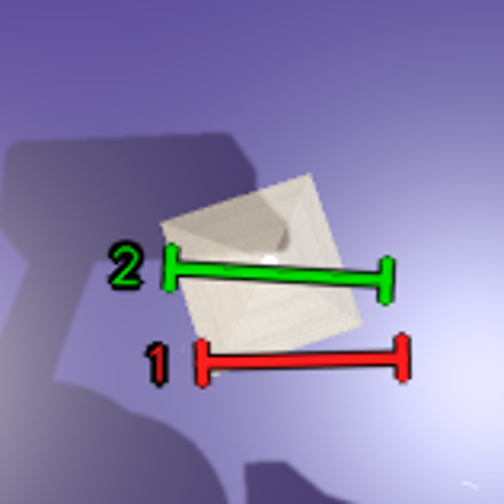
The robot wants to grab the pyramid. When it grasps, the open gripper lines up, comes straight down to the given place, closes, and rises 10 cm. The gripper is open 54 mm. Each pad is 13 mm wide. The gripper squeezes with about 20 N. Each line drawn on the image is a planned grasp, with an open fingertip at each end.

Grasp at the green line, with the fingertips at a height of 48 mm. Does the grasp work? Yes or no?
No
